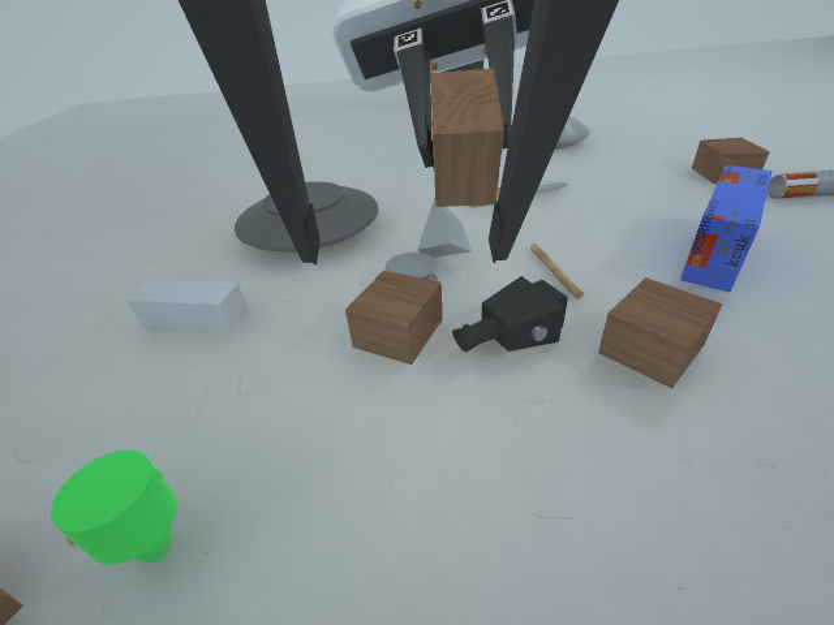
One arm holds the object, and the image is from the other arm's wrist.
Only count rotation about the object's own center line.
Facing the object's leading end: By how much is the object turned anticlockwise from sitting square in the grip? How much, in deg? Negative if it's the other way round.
-13
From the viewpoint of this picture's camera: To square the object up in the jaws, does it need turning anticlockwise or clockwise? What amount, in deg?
13° anticlockwise
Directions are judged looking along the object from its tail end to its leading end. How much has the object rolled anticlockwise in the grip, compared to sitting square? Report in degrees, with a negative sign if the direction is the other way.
13
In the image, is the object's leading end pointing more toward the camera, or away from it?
Toward
